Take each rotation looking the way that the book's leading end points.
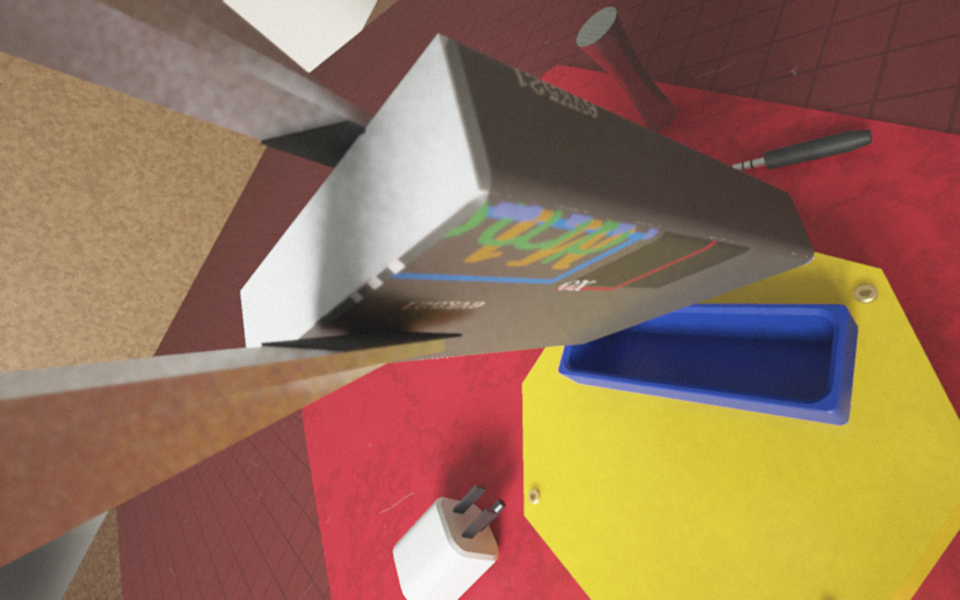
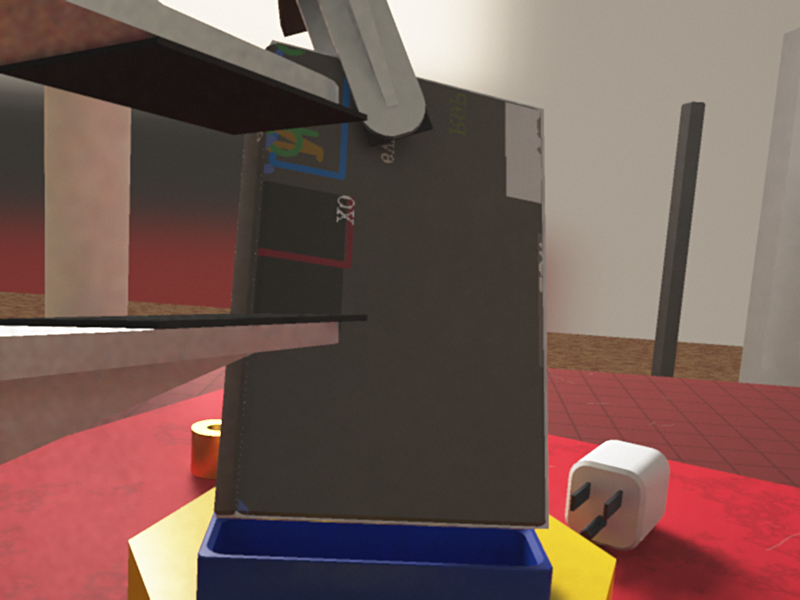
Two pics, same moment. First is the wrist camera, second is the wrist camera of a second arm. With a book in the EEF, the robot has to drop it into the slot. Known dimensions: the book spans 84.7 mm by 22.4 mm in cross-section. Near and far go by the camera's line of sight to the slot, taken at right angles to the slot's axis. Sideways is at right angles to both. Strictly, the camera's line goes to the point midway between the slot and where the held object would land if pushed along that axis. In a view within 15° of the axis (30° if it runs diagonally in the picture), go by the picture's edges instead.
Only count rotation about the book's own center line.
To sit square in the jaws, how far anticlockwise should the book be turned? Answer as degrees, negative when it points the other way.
-20

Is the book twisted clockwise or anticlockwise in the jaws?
anticlockwise

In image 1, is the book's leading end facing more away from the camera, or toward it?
away
